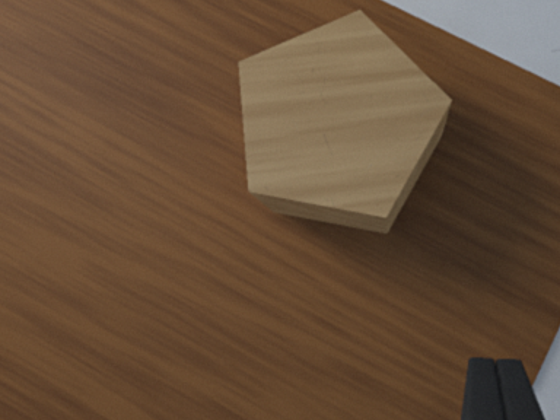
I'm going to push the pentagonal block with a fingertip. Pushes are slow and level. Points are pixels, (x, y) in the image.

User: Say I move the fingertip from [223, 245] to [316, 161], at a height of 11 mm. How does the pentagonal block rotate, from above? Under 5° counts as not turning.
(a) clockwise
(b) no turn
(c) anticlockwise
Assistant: b
